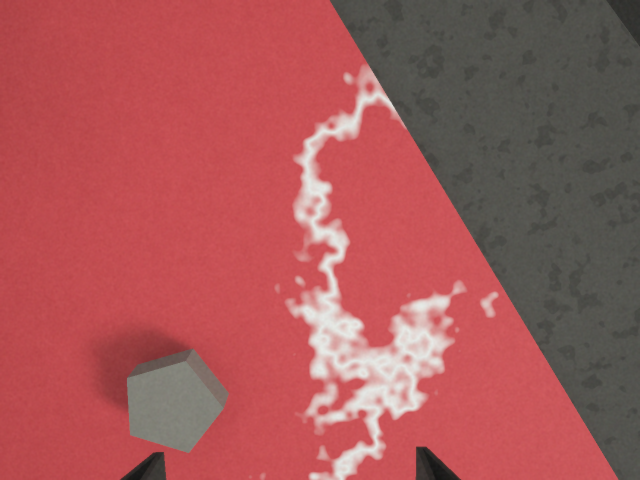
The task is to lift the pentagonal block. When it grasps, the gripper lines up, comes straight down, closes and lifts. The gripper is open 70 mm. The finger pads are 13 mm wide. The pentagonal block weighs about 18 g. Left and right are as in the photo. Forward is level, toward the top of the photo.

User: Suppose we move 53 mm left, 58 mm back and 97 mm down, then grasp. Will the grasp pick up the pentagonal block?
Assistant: No

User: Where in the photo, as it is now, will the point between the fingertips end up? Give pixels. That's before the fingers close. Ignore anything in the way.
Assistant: (192, 453)

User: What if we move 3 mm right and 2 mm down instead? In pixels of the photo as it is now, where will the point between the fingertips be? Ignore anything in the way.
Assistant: (300, 464)

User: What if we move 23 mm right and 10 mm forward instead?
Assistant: (375, 436)
